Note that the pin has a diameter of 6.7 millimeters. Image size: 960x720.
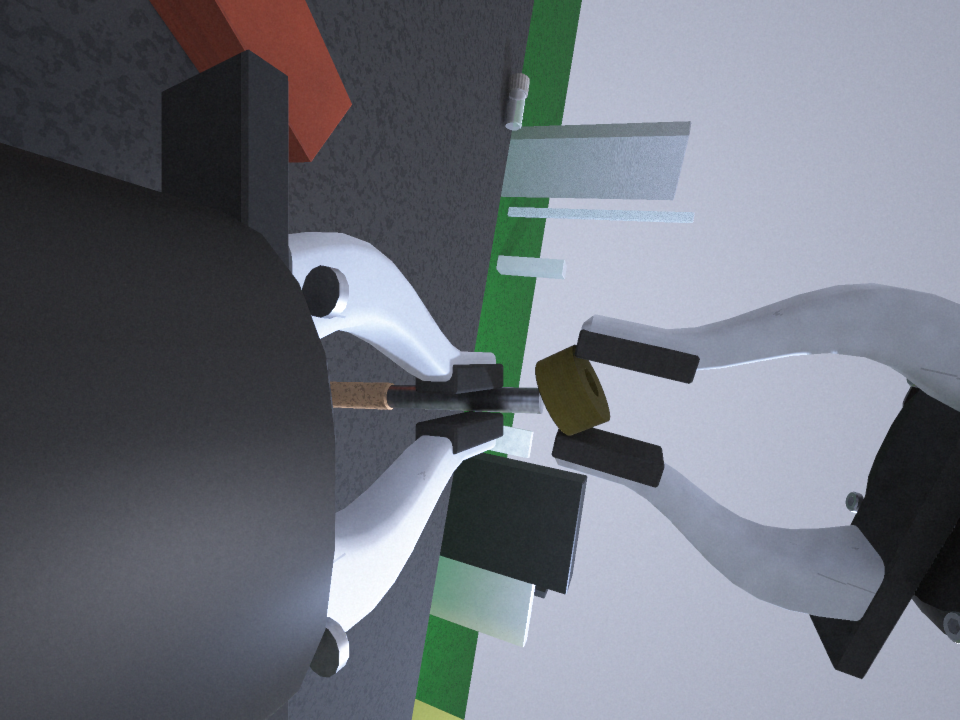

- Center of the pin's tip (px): (541, 400)
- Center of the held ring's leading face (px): (554, 397)
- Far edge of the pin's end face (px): (543, 400)
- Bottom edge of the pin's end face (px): (541, 413)
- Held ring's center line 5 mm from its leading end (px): (572, 390)
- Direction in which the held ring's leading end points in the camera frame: [-0.83, 0.41, 0.39]
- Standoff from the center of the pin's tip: 4 mm
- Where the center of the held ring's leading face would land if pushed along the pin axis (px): (537, 397)
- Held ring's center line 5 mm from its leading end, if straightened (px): (575, 398)
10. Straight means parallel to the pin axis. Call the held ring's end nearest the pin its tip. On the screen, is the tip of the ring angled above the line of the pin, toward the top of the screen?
No
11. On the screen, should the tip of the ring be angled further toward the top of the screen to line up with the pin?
Yes
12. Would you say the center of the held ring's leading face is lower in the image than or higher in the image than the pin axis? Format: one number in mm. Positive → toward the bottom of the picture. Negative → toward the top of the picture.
-1
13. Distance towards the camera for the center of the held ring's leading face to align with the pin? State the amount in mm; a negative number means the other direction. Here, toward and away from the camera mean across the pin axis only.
-5
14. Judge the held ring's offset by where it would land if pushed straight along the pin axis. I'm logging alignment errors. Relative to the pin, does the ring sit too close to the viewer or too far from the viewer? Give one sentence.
It sits too close to the viewer.
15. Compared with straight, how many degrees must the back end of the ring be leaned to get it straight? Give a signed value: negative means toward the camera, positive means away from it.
+9°
